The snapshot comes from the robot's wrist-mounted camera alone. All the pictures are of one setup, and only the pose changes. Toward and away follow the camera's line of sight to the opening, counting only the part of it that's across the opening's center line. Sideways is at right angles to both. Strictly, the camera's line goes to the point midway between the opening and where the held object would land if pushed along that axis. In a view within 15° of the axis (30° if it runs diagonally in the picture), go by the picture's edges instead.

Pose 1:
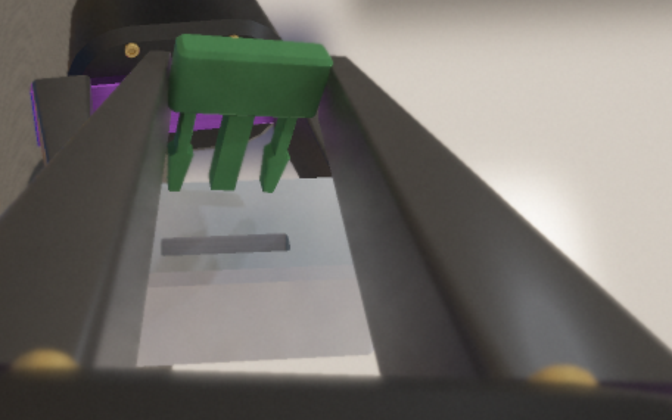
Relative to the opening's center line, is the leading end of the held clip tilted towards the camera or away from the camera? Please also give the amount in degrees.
7° away
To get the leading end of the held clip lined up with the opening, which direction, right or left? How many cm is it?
0.1 cm right
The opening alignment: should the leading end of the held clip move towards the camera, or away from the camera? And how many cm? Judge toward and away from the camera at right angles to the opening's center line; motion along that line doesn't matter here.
1.1 cm towards
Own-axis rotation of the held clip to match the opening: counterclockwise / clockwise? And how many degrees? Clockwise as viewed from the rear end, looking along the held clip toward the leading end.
6° clockwise
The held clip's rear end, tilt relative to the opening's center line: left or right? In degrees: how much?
10° right
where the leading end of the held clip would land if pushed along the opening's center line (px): [220, 209]

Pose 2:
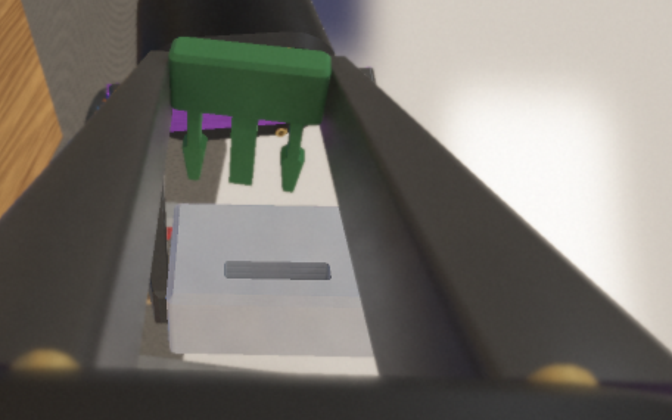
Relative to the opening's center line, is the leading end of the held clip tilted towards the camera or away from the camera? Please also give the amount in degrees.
4° away
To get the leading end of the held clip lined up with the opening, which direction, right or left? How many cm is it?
1.0 cm right
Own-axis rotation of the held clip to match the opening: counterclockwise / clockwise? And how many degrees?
7° counterclockwise
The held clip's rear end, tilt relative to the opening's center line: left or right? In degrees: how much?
1° right
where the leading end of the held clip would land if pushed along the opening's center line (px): [237, 270]

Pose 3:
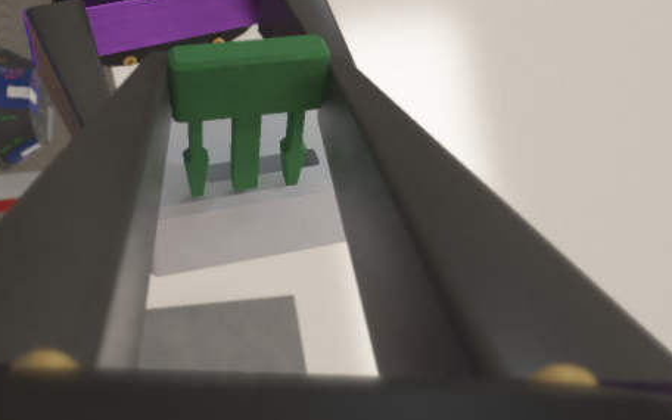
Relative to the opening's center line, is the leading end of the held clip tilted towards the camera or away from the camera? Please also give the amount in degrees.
4° towards
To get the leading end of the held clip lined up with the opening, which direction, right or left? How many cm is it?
0.4 cm right
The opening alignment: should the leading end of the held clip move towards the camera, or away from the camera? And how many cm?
0.7 cm away
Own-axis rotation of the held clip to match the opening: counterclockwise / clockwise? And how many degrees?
3° counterclockwise
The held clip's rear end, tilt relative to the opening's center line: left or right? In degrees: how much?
1° left
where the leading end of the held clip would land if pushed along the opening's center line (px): [243, 188]

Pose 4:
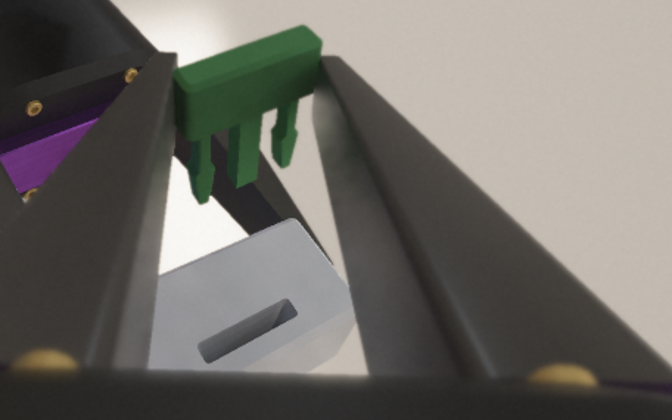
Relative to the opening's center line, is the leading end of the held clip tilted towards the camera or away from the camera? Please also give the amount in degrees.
6° away
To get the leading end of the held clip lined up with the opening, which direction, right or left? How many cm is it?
1.4 cm right
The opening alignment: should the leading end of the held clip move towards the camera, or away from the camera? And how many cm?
1.1 cm towards
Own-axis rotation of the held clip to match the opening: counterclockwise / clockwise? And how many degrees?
2° counterclockwise
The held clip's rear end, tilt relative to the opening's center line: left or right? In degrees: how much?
9° left
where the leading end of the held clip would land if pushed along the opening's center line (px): [212, 266]

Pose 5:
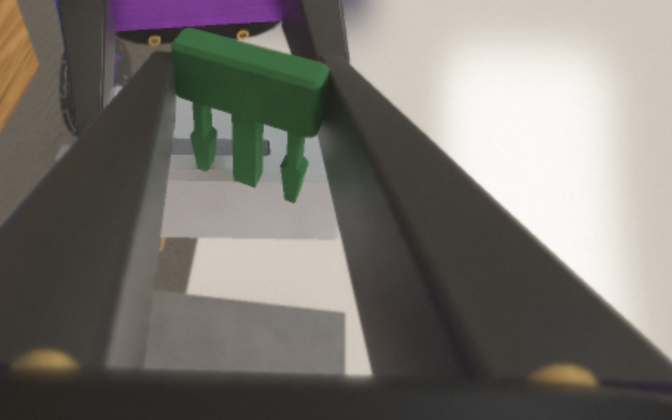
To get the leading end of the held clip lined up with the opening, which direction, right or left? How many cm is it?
0.8 cm left
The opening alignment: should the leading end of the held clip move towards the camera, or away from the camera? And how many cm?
1.0 cm away
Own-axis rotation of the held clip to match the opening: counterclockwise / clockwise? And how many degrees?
24° counterclockwise
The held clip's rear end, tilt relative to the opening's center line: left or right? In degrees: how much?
2° left
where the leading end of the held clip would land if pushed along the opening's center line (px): [247, 181]

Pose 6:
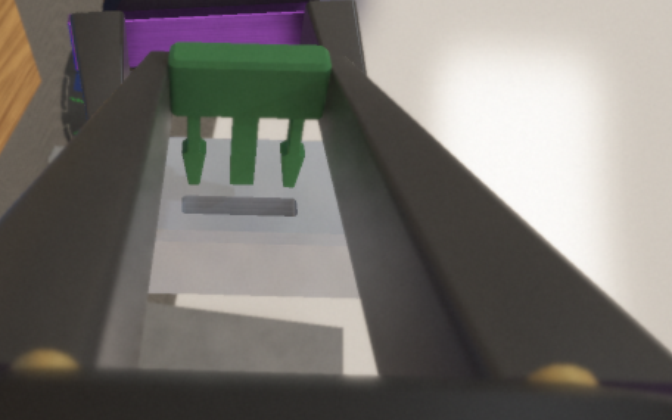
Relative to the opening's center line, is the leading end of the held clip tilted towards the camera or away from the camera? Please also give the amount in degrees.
0°
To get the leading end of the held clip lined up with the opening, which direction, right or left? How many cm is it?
0.0 cm
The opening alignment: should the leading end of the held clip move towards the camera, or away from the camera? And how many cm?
0.0 cm
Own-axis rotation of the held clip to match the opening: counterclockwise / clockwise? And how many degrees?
0°
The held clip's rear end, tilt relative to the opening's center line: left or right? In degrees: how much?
0°
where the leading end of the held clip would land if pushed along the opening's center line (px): [239, 205]

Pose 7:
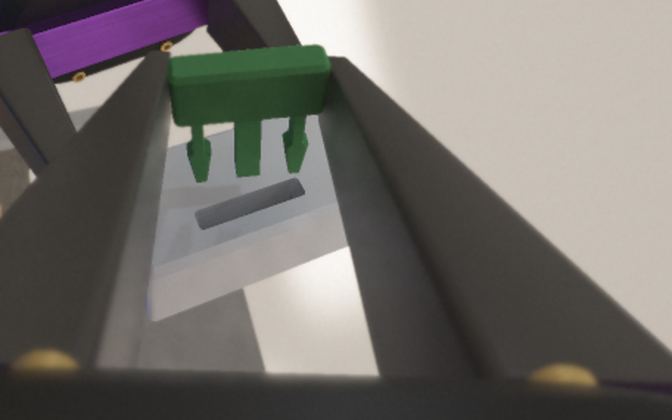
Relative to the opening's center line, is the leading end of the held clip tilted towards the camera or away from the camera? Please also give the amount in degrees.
2° away
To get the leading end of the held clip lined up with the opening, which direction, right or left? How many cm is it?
0.2 cm right
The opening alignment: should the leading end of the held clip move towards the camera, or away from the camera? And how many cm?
0.3 cm towards
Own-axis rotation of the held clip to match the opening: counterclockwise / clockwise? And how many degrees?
17° counterclockwise
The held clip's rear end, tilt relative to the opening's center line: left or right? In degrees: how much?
5° left
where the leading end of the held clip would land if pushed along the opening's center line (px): [243, 189]

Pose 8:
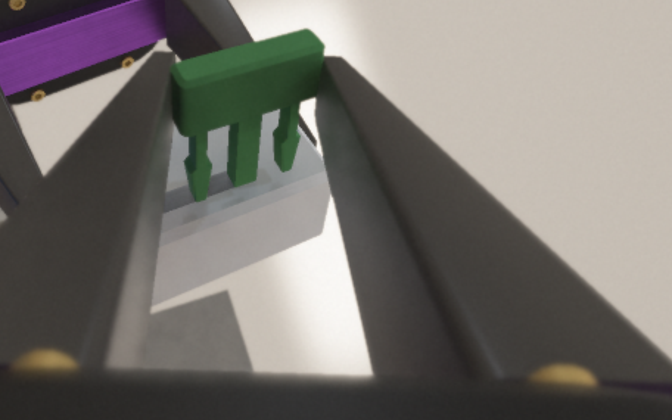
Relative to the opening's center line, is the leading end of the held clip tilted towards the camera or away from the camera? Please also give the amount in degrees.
0°
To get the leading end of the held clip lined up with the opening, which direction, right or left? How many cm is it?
0.9 cm left
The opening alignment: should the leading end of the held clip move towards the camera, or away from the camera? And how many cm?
0.1 cm towards
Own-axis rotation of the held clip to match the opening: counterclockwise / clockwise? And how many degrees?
1° counterclockwise
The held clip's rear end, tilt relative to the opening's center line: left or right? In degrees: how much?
0°
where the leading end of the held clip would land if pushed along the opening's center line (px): [240, 187]
